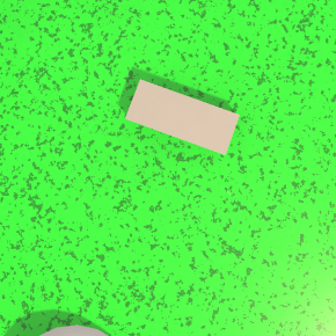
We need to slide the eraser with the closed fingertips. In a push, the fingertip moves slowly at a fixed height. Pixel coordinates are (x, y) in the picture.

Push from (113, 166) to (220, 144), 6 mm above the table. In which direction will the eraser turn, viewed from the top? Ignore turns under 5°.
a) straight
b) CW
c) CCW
c
